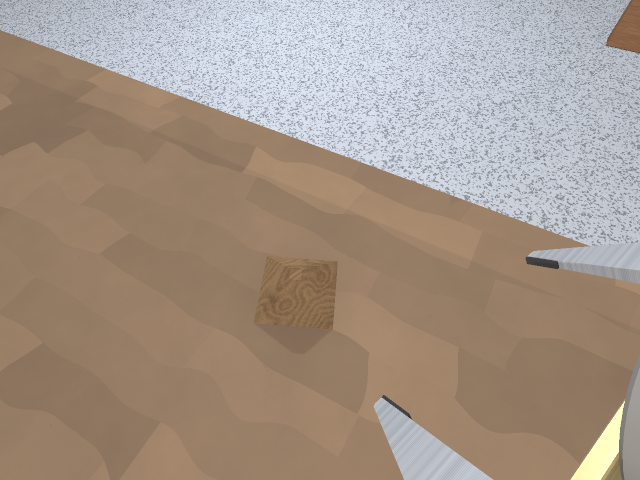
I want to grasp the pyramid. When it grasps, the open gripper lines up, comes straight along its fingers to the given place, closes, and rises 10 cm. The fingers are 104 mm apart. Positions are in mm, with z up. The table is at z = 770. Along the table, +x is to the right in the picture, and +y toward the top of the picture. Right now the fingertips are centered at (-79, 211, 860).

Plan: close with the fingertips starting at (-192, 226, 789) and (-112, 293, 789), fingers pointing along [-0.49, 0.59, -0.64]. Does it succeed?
No
